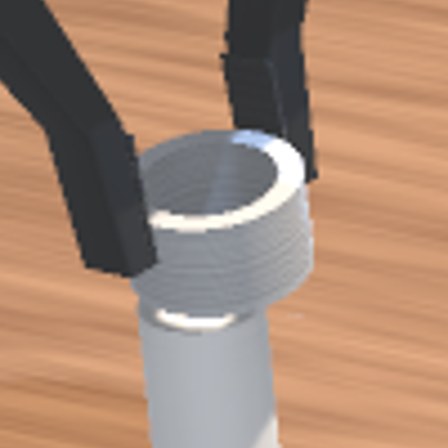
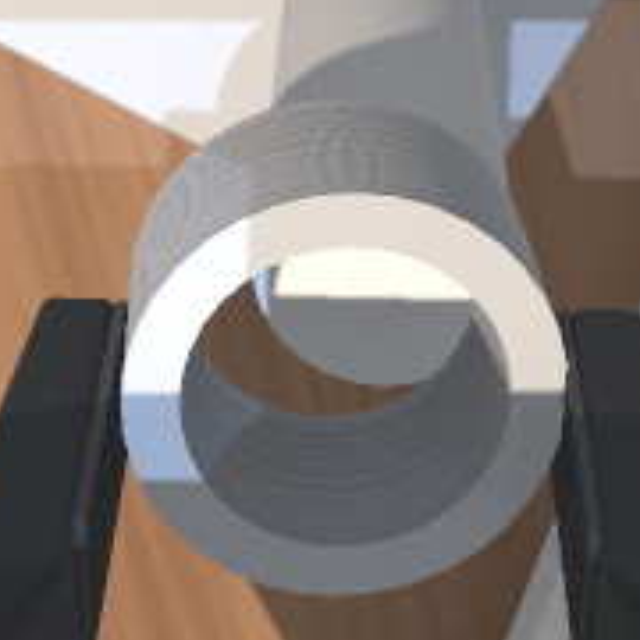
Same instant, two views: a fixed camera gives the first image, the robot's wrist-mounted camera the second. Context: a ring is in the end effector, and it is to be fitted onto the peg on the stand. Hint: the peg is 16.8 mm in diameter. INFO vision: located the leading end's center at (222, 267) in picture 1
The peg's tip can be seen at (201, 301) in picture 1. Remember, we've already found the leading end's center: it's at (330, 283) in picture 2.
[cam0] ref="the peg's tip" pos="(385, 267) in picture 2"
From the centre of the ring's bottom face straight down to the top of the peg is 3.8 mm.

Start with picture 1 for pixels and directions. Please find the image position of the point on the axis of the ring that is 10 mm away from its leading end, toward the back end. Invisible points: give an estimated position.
(212, 202)
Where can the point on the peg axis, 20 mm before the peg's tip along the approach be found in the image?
(187, 164)
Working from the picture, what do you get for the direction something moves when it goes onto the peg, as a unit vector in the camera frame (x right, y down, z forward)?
[0.07, 0.88, 0.47]
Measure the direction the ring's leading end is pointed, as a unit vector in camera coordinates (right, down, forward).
[0.10, 0.84, 0.53]
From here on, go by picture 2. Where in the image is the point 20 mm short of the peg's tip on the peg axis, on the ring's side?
(389, 449)
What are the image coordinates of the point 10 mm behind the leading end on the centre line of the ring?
(341, 366)
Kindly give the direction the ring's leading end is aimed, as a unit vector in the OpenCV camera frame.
[-0.07, -0.26, 0.96]
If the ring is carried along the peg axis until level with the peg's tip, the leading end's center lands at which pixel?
(331, 254)
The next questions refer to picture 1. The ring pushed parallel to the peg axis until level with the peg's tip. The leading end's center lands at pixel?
(224, 292)
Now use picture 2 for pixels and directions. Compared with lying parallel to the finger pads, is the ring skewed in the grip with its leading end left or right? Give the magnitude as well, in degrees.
4.5° left
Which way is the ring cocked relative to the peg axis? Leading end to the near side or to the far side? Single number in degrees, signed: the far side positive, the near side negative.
1.5
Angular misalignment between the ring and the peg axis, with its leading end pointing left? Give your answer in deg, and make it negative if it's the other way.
4.6
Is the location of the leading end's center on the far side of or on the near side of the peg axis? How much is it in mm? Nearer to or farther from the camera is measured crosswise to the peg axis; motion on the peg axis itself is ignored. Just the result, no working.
0.9 mm to the near side
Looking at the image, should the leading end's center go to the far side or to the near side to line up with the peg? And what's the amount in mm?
0.9 mm to the far side
